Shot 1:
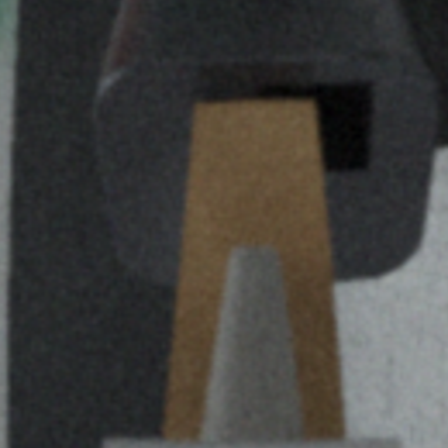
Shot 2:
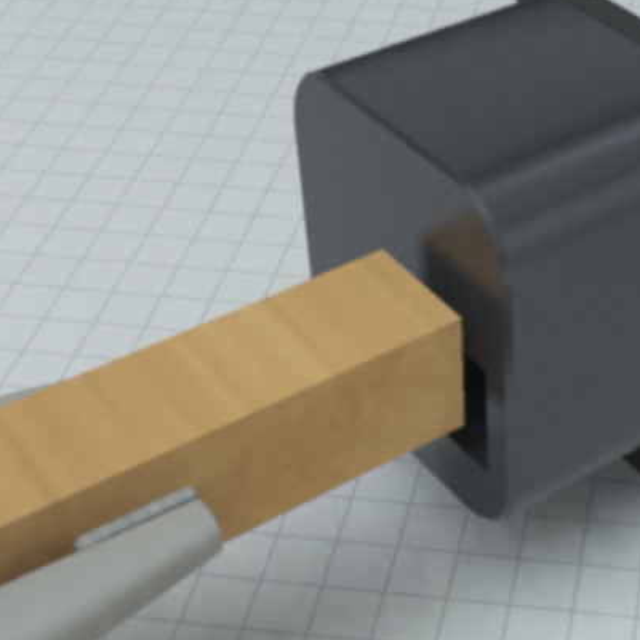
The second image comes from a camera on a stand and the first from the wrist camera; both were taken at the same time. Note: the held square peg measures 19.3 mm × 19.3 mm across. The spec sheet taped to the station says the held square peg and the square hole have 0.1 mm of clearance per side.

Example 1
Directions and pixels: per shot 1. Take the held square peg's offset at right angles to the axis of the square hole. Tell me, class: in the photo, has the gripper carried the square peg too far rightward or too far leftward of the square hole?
It has carried it too far leftward.
